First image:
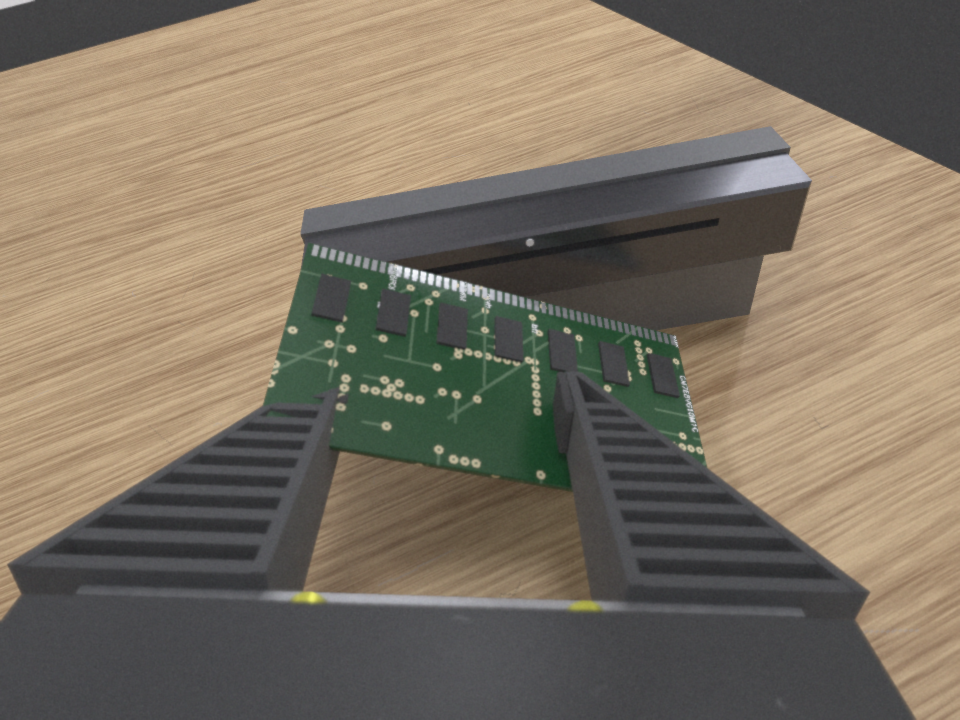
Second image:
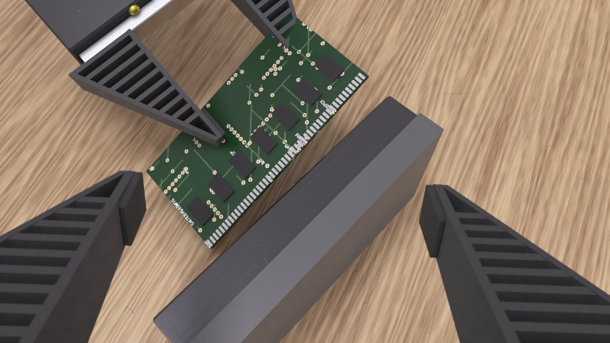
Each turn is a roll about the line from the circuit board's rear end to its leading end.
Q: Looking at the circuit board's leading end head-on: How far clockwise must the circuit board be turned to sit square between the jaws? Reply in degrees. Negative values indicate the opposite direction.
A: 16
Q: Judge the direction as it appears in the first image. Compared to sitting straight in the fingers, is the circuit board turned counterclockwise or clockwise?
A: Clockwise
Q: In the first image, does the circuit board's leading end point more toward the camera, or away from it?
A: Away
